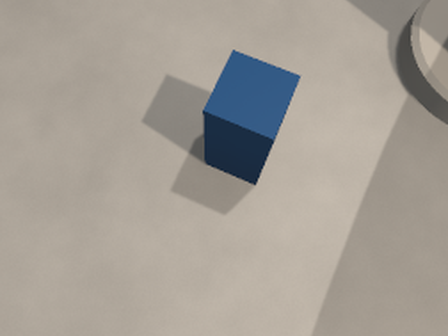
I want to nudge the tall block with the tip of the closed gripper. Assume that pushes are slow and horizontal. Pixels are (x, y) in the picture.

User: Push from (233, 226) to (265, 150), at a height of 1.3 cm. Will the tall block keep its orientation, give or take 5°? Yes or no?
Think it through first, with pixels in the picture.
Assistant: In the picture, it goes mostly up.
The center of mass is at (245, 126). Projected to the push's height, it's at (242, 142).
The push's line passes right of the center of mass.
Pushing up, right of the center of mass, turns it counterclockwise.
Answer: No
